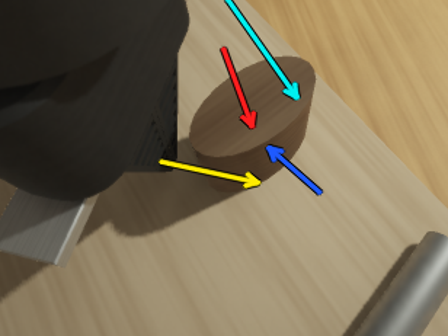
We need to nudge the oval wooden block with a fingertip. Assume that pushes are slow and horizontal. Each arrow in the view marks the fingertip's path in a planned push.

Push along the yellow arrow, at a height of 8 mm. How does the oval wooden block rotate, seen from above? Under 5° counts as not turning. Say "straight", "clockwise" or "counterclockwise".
counterclockwise
